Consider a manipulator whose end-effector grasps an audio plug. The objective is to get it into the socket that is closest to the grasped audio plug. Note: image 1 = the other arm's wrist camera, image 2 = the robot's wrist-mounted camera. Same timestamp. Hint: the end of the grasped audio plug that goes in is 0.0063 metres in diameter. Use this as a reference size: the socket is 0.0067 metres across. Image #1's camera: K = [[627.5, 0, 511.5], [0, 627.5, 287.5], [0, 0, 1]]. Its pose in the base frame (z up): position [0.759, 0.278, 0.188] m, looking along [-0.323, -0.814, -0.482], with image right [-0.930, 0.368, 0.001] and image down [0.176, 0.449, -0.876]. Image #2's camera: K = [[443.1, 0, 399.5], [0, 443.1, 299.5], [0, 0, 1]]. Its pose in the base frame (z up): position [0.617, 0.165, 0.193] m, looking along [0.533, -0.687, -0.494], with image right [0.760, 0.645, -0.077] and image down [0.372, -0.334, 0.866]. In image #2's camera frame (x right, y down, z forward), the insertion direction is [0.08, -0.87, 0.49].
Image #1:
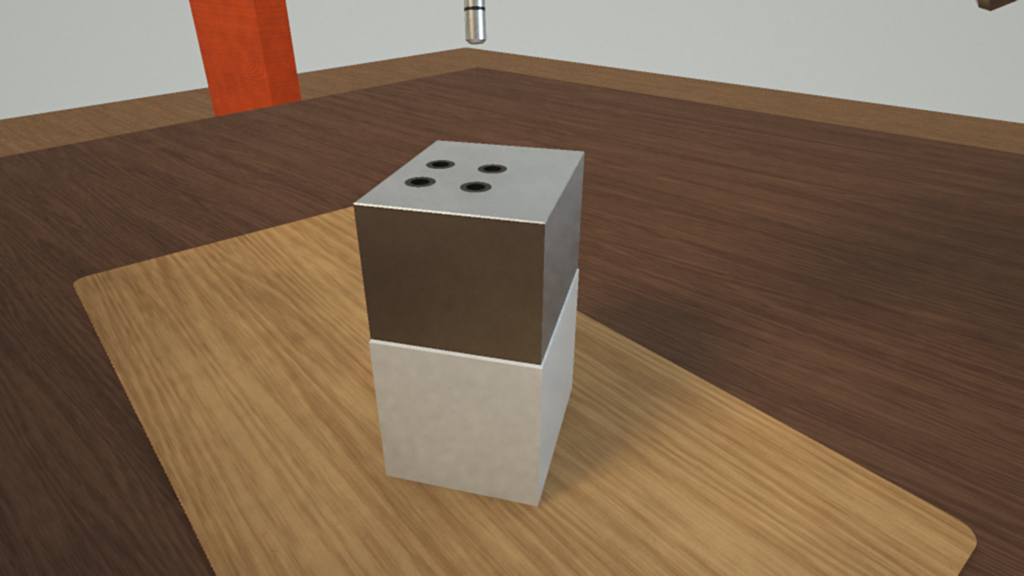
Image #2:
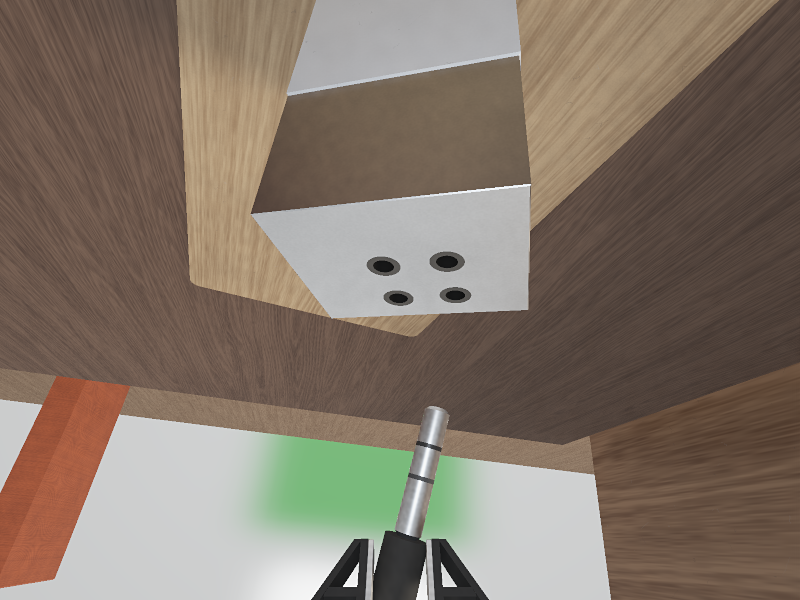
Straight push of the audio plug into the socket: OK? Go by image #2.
No. Tilt the audio plug's rear end 12 degrees right and 7 degrees to the near side, pivoting on its tip. Shift the audio plug 1.1 mm right and 0.9 mm to the far side. Then slide it straight in.

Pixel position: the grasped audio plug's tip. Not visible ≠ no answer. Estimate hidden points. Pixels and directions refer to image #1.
(476, 43)

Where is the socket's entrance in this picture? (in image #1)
(475, 187)

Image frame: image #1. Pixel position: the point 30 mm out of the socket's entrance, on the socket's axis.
(473, 96)

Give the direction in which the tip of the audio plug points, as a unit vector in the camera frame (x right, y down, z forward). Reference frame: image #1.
[0.03, 0.96, 0.26]

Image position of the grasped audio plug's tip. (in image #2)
(437, 408)

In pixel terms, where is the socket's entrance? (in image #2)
(446, 261)

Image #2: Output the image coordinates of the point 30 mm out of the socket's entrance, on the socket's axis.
(444, 353)

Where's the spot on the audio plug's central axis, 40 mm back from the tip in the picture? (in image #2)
(394, 586)

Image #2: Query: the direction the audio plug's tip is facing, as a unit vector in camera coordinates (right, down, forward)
[0.27, -0.90, 0.35]

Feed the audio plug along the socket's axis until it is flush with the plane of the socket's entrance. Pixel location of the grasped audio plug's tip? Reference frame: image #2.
(443, 260)

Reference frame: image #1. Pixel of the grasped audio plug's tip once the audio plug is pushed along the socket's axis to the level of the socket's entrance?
(479, 186)

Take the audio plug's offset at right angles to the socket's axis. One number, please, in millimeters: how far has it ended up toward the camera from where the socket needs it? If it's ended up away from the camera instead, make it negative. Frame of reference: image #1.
-0.6 mm

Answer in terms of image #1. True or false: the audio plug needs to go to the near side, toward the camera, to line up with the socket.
True
